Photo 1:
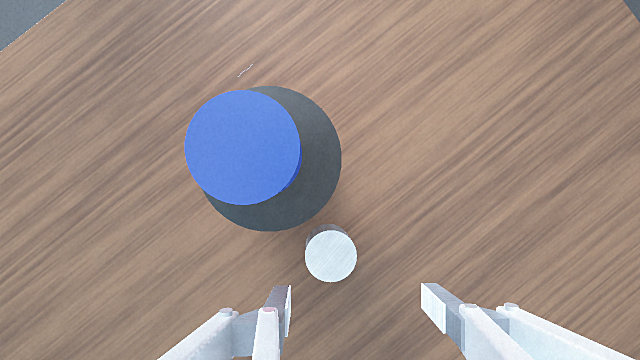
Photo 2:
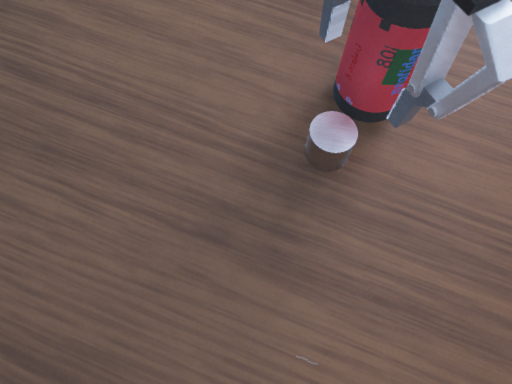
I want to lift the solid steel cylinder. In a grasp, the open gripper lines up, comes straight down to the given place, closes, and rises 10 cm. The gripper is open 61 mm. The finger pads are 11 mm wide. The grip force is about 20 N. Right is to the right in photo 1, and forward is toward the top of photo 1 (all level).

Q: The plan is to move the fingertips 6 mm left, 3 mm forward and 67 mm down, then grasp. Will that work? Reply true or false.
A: false
